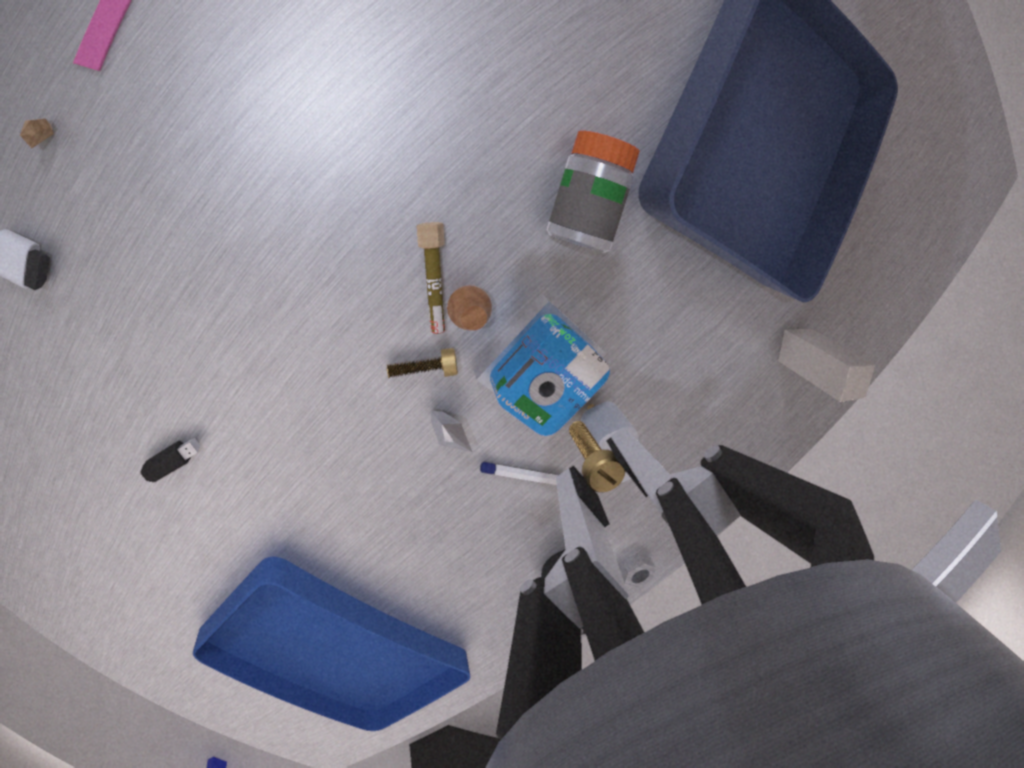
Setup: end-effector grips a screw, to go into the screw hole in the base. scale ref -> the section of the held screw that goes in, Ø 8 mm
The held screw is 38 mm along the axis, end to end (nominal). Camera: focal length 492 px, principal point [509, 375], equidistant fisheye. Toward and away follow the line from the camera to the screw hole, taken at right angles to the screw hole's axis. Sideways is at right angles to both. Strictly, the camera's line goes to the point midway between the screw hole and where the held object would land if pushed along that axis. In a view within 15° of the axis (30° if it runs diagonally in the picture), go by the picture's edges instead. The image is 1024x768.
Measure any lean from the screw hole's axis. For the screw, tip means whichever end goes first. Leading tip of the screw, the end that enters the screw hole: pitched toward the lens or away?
Away

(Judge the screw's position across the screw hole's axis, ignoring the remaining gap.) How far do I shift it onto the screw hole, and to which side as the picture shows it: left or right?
2.5 mm to the left

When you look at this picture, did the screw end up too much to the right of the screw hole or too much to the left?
right
